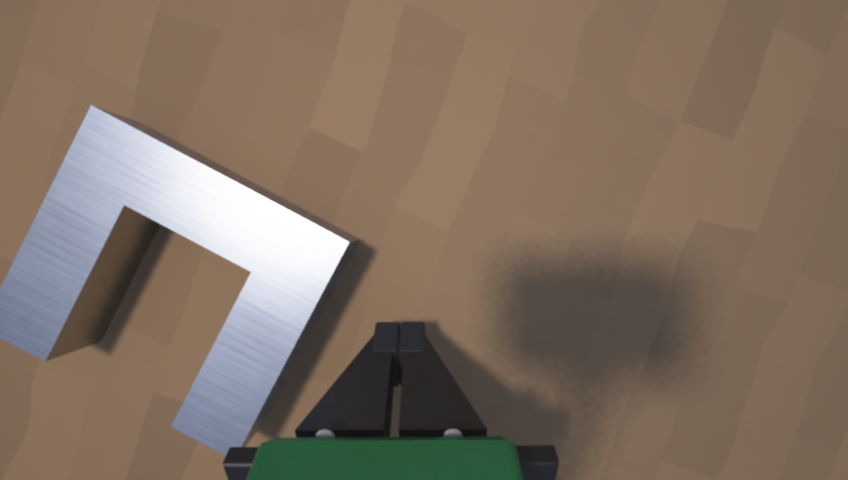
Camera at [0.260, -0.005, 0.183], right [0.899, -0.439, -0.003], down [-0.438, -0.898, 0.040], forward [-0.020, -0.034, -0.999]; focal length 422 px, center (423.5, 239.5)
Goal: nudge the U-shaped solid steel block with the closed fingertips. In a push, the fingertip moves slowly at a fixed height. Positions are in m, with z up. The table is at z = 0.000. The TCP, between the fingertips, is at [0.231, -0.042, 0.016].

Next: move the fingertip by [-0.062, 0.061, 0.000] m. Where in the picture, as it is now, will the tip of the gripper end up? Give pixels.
[193, 270]

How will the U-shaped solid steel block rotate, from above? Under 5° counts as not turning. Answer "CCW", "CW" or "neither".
neither
